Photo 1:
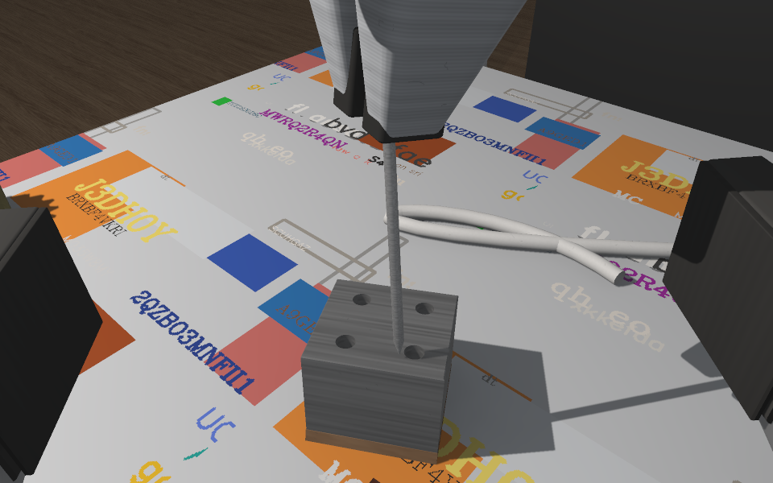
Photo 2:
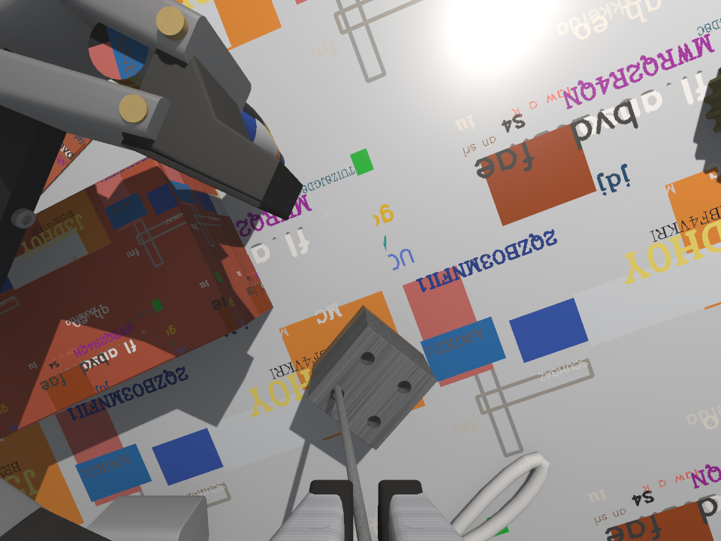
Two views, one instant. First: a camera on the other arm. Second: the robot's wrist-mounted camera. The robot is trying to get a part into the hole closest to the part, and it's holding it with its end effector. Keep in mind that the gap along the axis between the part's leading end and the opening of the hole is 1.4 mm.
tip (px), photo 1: [399, 353]
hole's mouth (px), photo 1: [414, 352]
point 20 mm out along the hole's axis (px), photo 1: [418, 287]
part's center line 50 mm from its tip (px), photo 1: [389, 158]
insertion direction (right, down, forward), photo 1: [-0.02, 0.84, 0.54]
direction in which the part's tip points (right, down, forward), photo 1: [0.05, 0.89, 0.45]
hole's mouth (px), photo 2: [337, 394]
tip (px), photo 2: [336, 385]
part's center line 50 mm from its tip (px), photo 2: [353, 480]
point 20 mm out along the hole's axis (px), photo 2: [334, 425]
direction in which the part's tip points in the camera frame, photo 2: [-0.14, -0.12, 0.98]
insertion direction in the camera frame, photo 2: [-0.03, -0.14, 0.99]
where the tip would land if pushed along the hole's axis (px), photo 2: [337, 383]
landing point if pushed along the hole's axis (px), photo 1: [399, 357]

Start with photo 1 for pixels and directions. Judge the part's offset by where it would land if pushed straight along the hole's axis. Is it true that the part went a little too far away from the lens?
No

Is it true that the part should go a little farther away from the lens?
Yes

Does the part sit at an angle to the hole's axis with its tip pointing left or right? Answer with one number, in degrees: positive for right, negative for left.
4

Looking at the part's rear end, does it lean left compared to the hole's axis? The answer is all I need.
yes

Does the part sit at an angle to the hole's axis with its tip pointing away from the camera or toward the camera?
toward

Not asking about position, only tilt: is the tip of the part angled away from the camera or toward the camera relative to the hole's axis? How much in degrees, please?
toward, 5°

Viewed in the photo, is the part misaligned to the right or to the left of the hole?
Left
